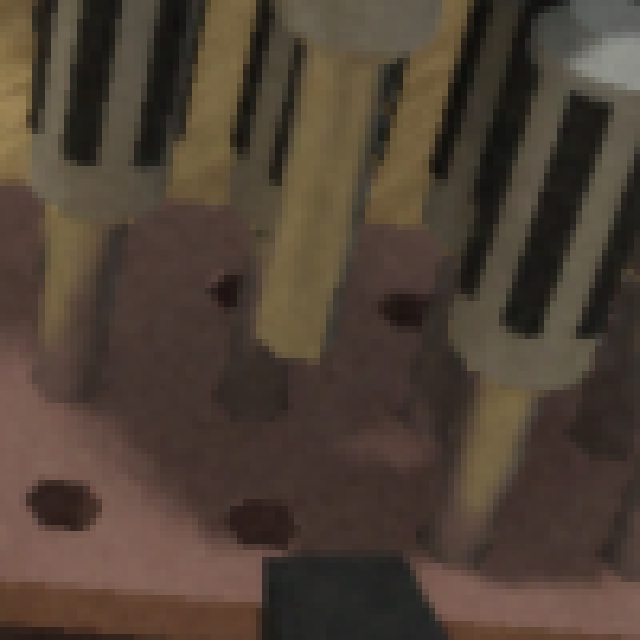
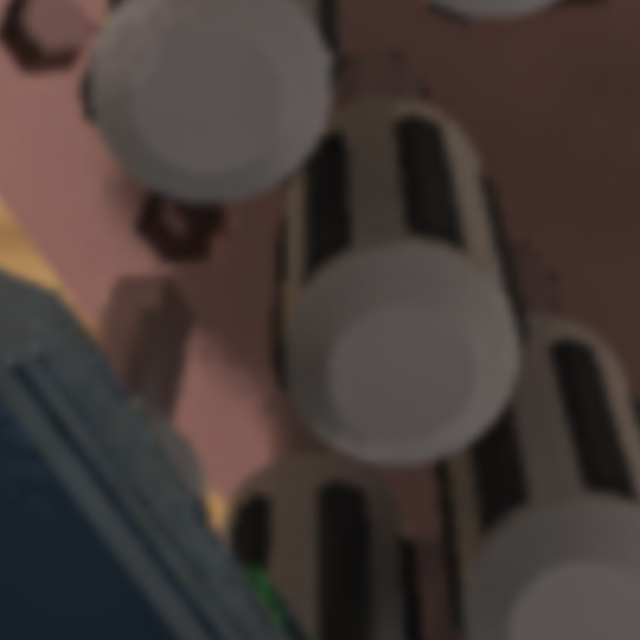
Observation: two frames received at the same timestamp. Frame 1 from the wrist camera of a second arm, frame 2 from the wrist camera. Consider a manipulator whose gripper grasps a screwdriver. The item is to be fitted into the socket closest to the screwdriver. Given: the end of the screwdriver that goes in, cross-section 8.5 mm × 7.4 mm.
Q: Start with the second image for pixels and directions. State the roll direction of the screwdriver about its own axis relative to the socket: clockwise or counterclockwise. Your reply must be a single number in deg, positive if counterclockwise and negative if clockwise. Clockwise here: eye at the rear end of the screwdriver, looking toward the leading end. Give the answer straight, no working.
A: 0

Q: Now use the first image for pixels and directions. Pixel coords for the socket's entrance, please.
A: (262,522)

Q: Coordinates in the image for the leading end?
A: (295,341)

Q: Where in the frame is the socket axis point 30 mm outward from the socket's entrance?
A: (313,313)

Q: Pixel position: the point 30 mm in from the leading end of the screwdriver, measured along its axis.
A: (340,96)

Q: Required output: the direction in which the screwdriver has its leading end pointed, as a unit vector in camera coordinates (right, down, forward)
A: [-0.08, 0.73, 0.68]

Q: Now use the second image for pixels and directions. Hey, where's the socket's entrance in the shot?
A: (182,223)

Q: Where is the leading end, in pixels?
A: (145,315)

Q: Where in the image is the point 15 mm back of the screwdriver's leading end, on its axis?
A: (128,376)

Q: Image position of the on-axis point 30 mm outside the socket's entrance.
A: (162,336)

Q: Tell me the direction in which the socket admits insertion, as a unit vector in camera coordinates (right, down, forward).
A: [0.14, -0.16, 0.98]

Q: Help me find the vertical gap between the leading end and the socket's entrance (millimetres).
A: 26.8 mm

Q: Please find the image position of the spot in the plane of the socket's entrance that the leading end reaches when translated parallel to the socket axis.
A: (165,216)

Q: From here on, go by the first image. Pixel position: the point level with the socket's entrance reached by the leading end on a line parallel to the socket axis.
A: (250,526)
